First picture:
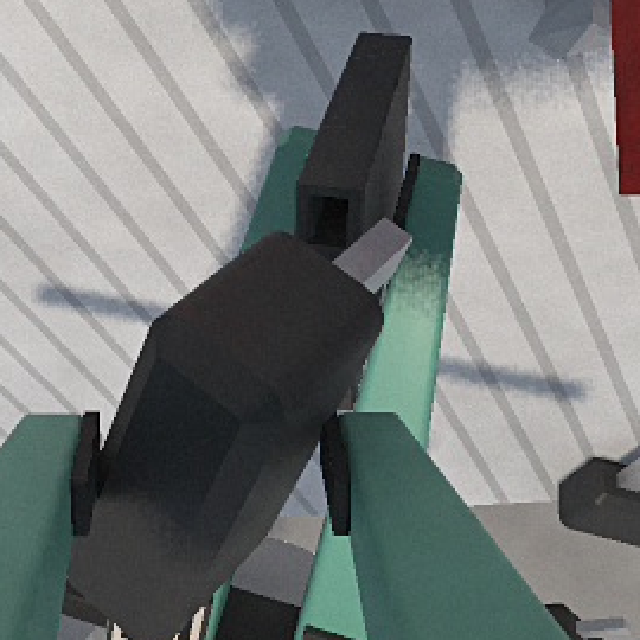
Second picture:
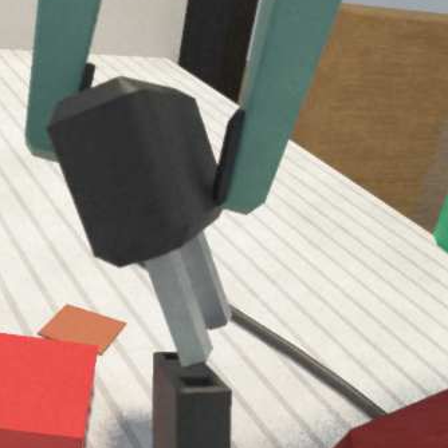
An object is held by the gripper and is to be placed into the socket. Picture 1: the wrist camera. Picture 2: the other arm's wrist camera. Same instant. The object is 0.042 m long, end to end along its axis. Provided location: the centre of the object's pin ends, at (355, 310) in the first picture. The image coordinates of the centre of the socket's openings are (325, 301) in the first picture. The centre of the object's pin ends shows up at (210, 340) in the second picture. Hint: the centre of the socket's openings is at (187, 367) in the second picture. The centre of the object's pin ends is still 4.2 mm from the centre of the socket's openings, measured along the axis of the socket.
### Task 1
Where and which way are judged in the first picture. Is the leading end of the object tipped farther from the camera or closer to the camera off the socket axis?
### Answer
Closer
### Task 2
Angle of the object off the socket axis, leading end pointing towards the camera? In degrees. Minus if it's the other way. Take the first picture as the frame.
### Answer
+4.4
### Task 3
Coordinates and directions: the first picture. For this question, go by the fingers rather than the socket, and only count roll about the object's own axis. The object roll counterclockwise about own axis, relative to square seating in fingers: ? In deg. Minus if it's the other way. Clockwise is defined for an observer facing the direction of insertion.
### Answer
-21.2
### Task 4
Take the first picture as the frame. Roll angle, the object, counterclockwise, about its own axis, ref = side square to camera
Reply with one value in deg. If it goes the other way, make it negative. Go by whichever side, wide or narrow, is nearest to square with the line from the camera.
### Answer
+14.0
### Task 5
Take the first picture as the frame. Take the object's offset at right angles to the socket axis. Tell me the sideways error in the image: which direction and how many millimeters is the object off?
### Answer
Right, 3.8 mm
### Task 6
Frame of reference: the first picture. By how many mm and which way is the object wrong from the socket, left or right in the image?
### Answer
3.8 mm right
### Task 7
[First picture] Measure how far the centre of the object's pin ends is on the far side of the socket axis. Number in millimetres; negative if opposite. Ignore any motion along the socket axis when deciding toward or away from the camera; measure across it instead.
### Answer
-2.7
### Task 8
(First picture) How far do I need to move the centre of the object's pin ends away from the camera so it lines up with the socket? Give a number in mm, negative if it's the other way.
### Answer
+2.7
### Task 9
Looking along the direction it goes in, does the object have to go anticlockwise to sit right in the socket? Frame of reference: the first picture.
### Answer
Yes
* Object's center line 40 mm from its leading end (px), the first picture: (157, 497)
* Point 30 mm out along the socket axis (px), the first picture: (277, 451)
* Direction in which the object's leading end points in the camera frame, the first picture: [0.58, -0.37, 0.73]
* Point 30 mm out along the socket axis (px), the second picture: (189, 183)
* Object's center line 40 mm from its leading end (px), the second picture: (128, 107)
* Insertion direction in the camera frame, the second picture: [-0.01, 0.98, 0.19]
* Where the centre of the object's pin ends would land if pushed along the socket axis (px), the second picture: (210, 364)
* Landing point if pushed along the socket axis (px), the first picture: (360, 292)
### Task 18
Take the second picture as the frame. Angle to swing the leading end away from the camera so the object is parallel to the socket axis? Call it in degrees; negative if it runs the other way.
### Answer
-3.8
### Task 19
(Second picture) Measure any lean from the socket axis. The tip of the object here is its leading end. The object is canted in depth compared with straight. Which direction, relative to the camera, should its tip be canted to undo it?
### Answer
Toward the camera
